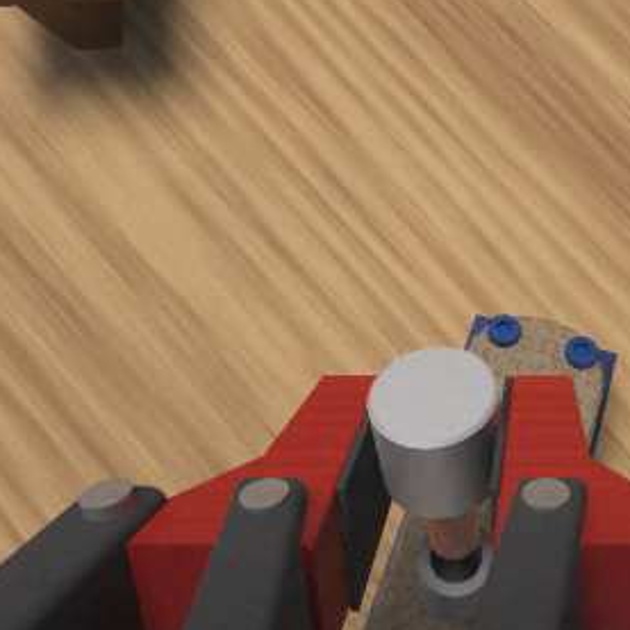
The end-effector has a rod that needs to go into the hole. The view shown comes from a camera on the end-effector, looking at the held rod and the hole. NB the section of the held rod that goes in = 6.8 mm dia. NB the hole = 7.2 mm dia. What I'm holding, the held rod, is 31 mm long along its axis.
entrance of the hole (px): [456, 556]
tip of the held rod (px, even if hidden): [456, 539]
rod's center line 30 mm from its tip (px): [433, 395]
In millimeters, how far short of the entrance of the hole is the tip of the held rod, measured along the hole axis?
Hard to tell from nearly end-on: about 0 to 12 mm. A look from the side would help.
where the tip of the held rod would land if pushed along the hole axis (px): [455, 544]
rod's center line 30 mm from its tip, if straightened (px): [462, 461]
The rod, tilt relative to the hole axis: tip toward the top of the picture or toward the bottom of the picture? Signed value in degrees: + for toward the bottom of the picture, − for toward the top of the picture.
15
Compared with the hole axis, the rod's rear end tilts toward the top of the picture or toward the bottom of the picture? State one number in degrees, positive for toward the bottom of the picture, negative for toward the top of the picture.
-15
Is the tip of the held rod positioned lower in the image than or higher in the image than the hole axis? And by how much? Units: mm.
higher, 1.6 mm
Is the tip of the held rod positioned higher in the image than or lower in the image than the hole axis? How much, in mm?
higher, 1.6 mm
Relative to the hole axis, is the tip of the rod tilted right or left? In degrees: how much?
right, 7°
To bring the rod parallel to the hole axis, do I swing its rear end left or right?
right
